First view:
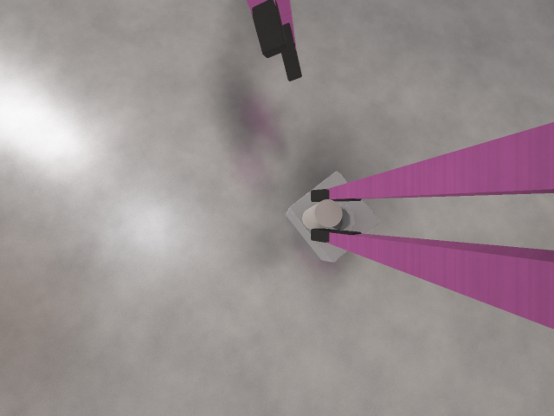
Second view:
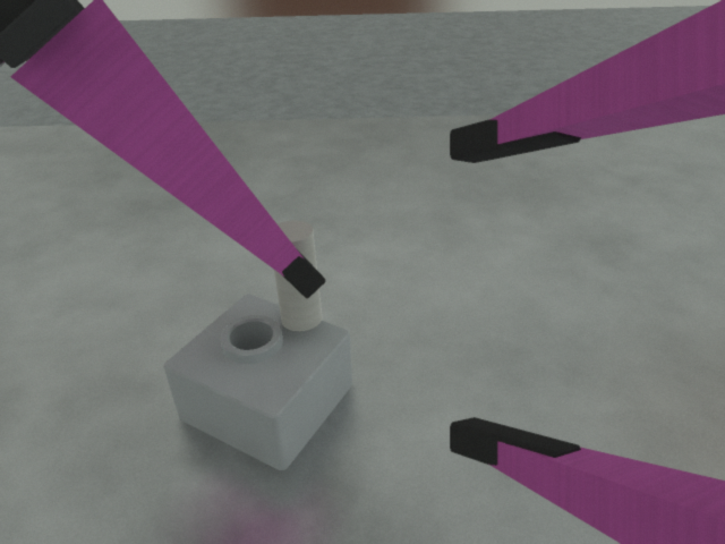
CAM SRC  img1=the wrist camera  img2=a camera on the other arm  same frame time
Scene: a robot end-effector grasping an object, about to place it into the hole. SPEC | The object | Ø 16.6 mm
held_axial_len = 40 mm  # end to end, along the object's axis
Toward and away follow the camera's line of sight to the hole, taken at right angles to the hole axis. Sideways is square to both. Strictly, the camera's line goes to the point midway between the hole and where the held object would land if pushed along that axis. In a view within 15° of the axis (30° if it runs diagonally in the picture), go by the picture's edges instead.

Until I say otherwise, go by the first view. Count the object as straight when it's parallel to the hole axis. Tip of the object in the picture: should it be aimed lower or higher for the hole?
lower
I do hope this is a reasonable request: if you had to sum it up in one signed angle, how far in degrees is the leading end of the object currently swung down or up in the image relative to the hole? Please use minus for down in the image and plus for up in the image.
+3°
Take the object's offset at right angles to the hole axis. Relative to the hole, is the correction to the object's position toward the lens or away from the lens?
Away from the lens
